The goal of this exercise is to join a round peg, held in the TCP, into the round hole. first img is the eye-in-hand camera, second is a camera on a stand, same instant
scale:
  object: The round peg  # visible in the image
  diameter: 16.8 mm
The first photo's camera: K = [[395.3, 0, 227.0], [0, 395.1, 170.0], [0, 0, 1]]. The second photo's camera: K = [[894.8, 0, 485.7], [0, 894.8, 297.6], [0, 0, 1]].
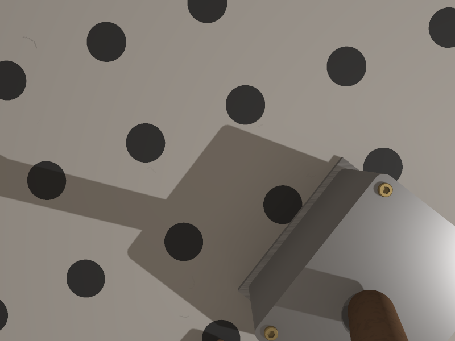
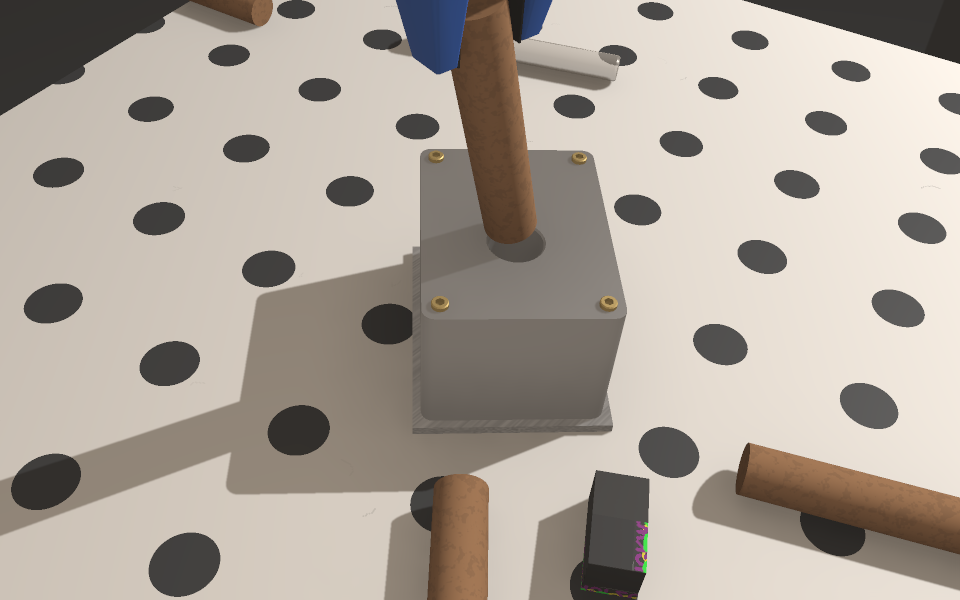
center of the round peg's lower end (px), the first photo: [371, 312]
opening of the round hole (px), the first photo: [365, 315]
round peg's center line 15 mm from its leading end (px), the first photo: [375, 329]
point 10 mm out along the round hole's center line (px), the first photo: [375, 326]
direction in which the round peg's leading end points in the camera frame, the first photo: [0.25, -0.05, 0.97]
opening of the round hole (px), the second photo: [516, 241]
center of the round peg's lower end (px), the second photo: [510, 222]
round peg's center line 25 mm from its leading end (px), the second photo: [501, 169]
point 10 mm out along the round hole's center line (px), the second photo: [518, 218]
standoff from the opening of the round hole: 5.5 mm
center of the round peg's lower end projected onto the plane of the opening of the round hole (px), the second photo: [508, 235]
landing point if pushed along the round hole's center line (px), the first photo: [366, 306]
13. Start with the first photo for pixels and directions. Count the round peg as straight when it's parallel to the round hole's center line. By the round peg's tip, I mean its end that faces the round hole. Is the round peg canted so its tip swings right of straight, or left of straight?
Right
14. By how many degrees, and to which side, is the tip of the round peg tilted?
14° to the right
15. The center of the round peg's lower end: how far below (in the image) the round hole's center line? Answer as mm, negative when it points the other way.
-3.5
